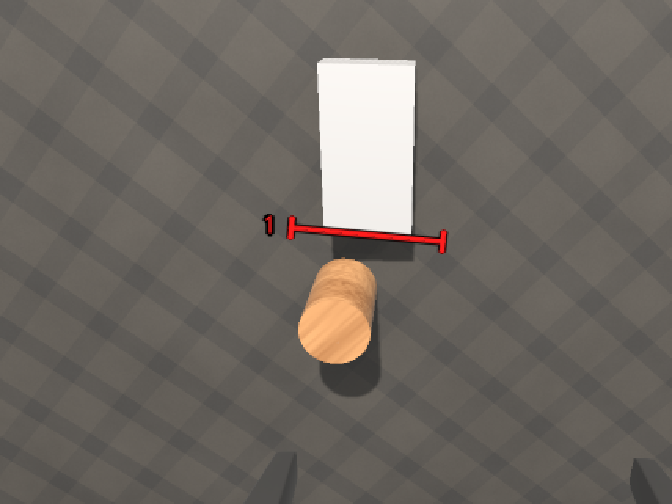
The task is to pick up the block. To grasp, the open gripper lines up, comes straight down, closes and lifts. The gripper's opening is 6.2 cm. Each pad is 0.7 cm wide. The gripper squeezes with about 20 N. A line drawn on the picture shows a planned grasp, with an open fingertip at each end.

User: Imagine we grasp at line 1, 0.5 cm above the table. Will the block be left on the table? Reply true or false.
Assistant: true
